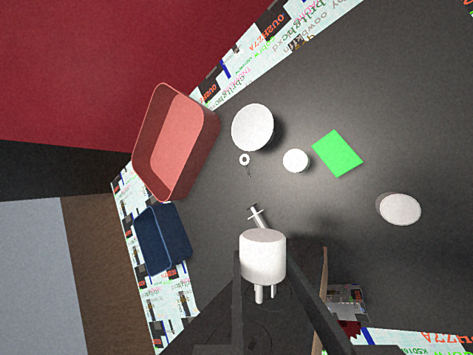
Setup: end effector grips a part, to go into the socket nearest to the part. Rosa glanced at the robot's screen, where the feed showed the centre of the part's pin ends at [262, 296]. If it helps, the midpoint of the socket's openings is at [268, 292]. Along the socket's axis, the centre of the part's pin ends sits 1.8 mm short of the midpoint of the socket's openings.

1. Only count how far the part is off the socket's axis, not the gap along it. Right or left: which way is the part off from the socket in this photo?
It's off to the left.

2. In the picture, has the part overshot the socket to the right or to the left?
It has overshot to the left.

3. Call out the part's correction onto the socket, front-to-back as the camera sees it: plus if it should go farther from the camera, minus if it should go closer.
+7 mm

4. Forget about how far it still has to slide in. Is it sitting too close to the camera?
Yes
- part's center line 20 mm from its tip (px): [262, 268]
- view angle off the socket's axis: 56°
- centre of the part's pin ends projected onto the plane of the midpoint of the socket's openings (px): [262, 298]
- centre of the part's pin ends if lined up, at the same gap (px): [268, 289]
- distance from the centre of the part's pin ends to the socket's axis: 8 mm
